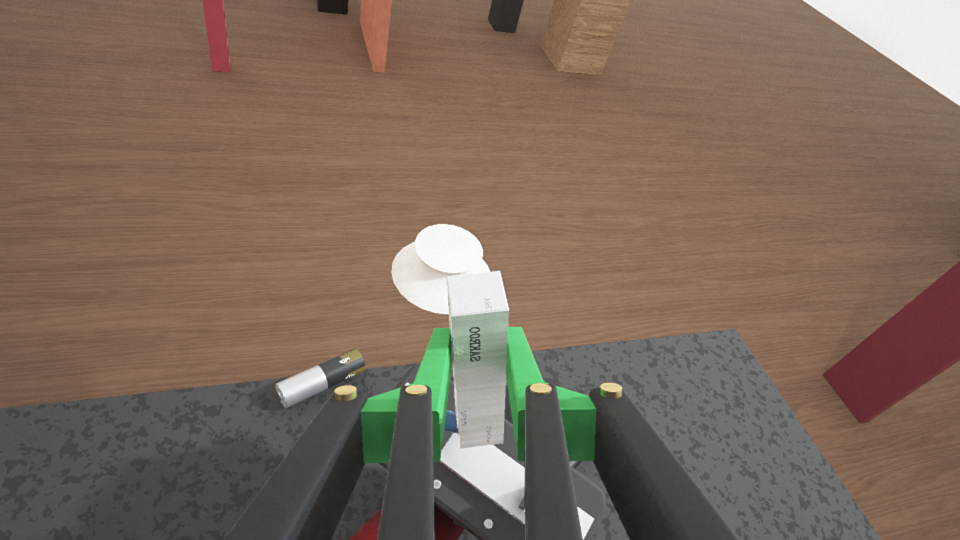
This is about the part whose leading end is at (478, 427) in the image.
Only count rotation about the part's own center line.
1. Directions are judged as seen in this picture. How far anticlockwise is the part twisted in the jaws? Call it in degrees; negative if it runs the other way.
7.2
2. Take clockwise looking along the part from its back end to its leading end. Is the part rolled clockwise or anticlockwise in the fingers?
Anticlockwise
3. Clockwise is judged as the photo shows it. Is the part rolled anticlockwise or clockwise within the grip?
Anticlockwise
